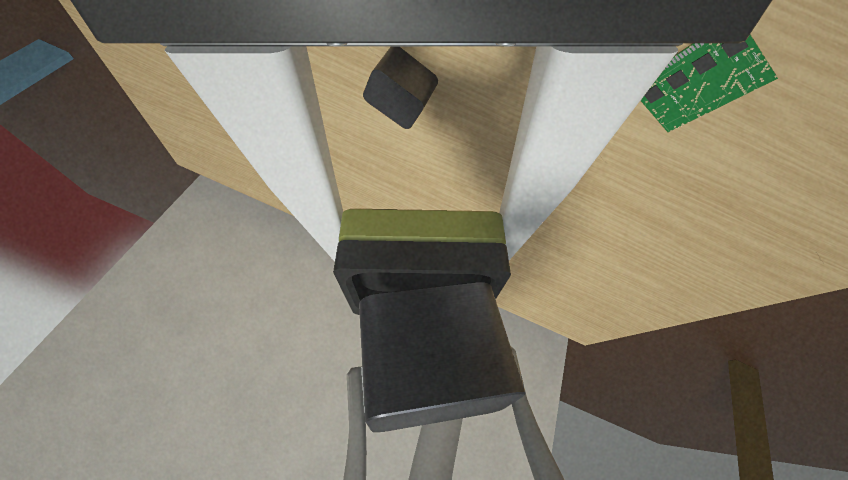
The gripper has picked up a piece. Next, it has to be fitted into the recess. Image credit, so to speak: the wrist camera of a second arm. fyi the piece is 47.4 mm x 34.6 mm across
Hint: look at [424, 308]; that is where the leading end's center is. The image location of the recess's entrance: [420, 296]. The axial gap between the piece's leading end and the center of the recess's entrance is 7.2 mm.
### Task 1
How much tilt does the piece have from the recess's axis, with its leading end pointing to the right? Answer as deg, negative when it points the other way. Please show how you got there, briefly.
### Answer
Leading end at [424, 308]
30 mm back along its center line: [439, 392]
If it were straight, that would be at [424, 394]
The difference has a component of 14.8 px to the right
At about 3.01 px/mm, that's 14.8 / 3.01 = 4.9 mm
Its back end leans asin(4.9 / 30) = 9° that way, so its leading end points to the left
Answer: -9

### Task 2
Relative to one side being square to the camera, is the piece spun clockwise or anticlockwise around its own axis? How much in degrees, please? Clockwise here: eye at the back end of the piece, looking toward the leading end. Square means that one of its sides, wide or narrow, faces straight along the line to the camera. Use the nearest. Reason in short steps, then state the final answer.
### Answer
Across its leading end, its midline runs from [363, 316] to [482, 301]
Square to the camera, that would run from [364, 319] to [484, 297]
So it's rolled about 8° clockwise
Answer: 8° clockwise

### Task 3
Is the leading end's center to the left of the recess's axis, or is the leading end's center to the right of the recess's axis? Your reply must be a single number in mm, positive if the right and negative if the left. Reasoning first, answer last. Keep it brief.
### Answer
Leading end at [424, 308], recess at [420, 296]
Gap along the axis ≈ 7.2 mm
Pushed straight in, it lands at [424, 291]
Its miss has a component of 3.7 px to the right
Scale that way ≈ 2.49 px/mm
Offset = 3.7 / 2.49 = 1.5 mm
Answer: 1.5

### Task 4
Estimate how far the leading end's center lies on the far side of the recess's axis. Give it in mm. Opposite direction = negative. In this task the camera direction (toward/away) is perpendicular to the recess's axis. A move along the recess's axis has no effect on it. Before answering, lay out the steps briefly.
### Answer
Leading end at [424, 308], recess at [420, 296]
Gap along the axis ≈ 7.2 mm
Pushed straight in, it lands at [424, 291]
Its miss has a component of 5.5 px nearer to the camera
Scale that way ≈ 0.94 px/mm
Offset = 5.5 / 0.94 = 5.9 mm
Answer: -5.9

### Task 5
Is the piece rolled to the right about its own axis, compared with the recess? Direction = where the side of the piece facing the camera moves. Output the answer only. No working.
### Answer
yes

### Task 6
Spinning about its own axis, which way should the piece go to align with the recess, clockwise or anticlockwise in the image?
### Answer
It should go anticlockwise.

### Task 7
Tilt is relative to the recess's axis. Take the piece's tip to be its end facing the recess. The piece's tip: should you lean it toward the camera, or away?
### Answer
toward
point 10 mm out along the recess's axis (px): [420, 320]
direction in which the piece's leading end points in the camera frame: [-0.16, -0.81, 0.57]
